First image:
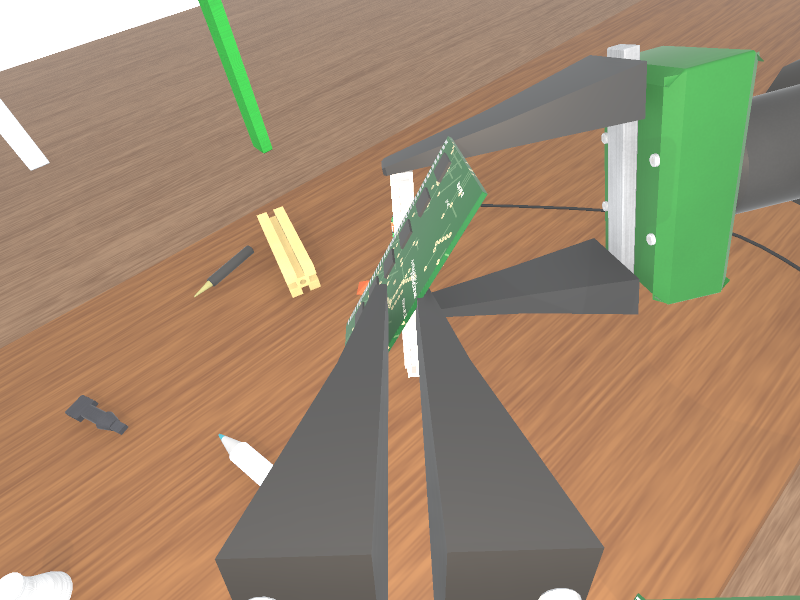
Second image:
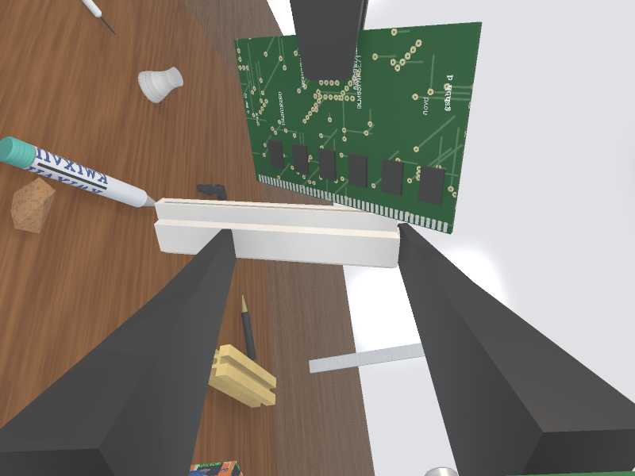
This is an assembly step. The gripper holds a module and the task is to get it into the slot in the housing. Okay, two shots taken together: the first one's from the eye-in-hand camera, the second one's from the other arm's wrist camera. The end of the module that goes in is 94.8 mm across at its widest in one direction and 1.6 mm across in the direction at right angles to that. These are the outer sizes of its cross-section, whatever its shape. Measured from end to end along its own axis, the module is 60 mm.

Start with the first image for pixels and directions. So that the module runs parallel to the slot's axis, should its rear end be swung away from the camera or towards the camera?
towards
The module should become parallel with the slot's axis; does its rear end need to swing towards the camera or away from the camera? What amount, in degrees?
towards, 2°
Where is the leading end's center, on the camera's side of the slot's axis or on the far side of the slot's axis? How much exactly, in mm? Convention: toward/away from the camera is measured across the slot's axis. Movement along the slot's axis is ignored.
camera's side, 25.3 mm
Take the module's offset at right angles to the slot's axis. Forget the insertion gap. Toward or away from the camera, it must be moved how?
Away from the camera
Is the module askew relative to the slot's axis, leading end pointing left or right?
left
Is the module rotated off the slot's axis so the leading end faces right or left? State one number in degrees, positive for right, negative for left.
-3
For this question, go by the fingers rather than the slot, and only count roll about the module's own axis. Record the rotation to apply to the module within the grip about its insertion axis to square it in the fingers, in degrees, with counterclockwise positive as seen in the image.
+29°
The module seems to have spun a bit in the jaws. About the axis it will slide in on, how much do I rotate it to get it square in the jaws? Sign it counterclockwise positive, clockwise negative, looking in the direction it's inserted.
29°
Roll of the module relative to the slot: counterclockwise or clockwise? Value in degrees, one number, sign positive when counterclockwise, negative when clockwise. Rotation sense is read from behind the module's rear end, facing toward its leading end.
-31
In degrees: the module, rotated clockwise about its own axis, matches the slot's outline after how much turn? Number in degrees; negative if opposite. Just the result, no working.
-31
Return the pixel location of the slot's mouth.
(408,292)
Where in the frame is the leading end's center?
(392,241)
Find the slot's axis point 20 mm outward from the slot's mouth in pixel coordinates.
(410,316)
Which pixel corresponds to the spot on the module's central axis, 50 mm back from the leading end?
(400,308)
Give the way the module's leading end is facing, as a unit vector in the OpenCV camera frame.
[-0.06, -0.55, 0.83]
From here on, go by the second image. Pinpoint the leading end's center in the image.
(336,202)
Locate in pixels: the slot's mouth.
(272,206)
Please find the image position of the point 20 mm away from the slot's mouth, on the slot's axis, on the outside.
(268,157)
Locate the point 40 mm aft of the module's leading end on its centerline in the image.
(331,98)
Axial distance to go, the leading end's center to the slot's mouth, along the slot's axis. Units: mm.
0.7 mm
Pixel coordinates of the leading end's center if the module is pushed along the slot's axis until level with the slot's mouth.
(336,203)
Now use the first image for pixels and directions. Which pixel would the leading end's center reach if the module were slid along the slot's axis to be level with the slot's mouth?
(392,240)
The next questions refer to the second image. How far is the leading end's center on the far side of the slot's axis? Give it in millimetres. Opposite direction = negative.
0.0
